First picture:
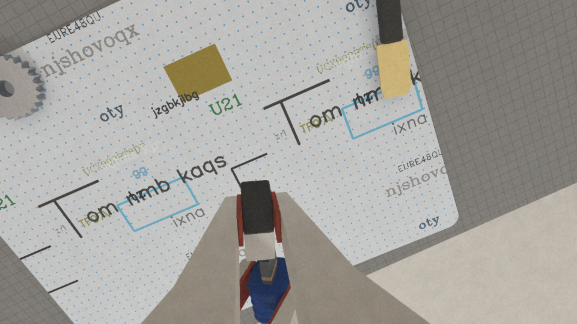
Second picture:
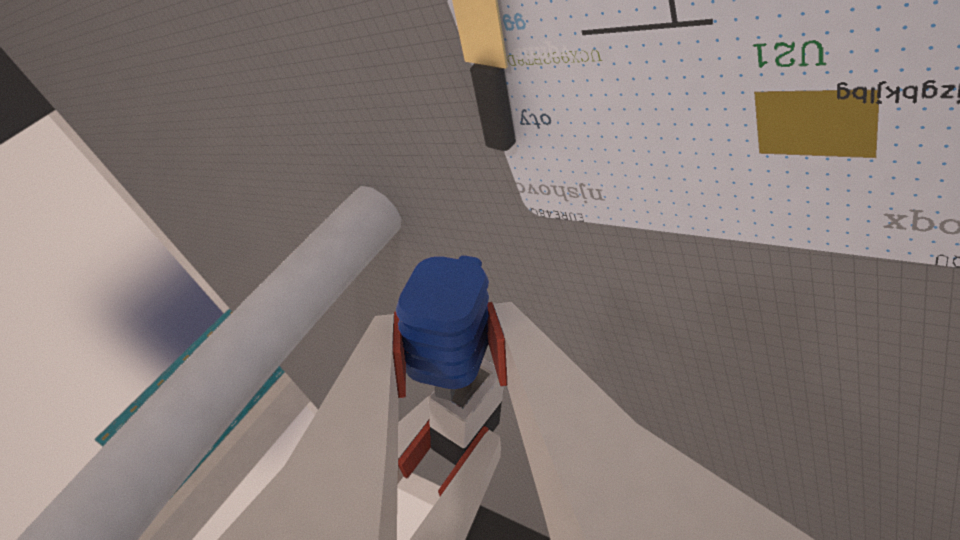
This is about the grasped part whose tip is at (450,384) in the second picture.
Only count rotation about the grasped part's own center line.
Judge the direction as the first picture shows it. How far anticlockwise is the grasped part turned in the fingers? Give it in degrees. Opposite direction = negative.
23
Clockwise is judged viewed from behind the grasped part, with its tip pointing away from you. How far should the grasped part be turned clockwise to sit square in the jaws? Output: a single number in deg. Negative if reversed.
-23
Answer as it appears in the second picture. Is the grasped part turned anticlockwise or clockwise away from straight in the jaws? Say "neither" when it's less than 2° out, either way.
Clockwise
